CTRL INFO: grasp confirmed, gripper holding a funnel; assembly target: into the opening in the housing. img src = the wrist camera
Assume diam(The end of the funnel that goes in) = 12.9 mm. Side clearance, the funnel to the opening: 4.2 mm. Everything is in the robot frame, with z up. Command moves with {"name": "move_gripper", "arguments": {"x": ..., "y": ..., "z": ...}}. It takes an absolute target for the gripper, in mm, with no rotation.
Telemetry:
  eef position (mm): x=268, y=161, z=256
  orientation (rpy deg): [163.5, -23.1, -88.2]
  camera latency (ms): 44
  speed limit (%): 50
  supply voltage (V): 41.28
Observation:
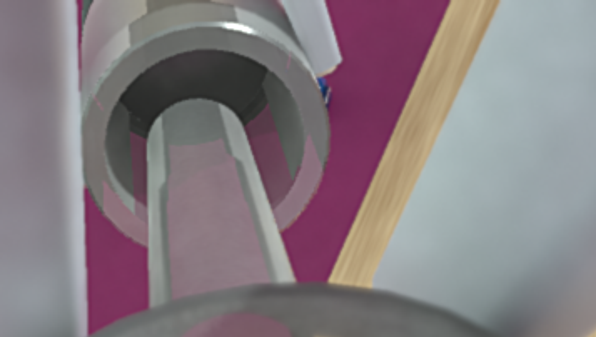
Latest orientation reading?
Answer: [163.5, -23.1, -88.2]
